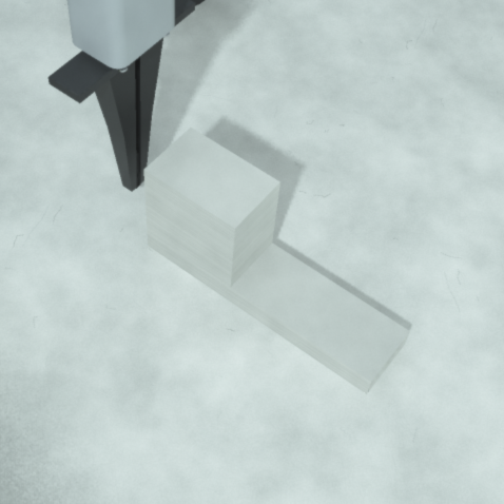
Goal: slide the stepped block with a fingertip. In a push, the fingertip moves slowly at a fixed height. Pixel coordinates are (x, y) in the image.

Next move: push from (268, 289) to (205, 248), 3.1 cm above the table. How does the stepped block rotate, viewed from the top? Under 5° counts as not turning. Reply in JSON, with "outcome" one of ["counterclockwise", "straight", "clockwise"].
{"outcome": "clockwise"}
